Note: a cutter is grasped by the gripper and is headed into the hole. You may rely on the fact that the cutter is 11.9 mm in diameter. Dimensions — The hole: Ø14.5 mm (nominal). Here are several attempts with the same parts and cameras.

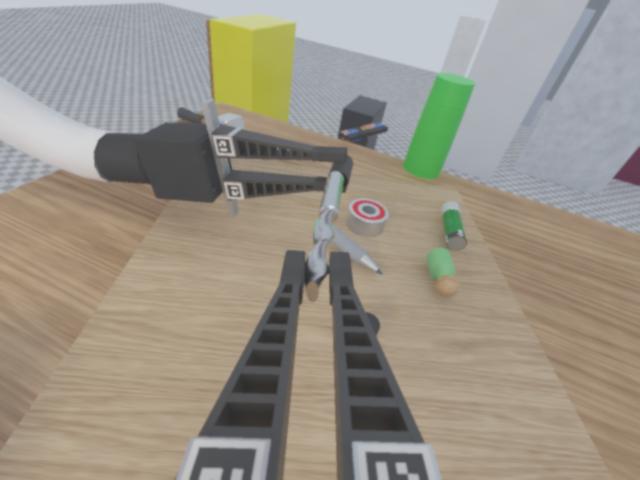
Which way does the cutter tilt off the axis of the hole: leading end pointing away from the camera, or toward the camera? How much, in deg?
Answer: Away, 4.2°
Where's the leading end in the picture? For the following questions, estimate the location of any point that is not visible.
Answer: (335, 178)
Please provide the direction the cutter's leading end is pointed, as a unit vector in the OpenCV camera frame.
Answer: [0.12, -0.55, 0.83]

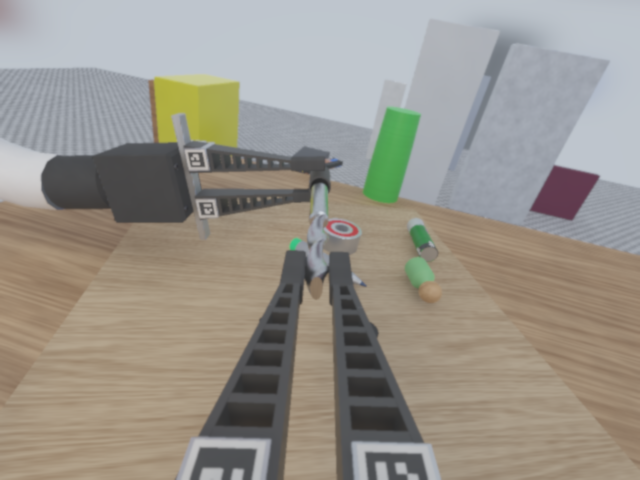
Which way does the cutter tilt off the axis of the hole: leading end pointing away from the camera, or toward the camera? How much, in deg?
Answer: 0.0°
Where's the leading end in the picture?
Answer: (319, 190)
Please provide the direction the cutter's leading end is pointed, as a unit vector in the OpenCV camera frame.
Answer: [0.01, -0.47, 0.88]
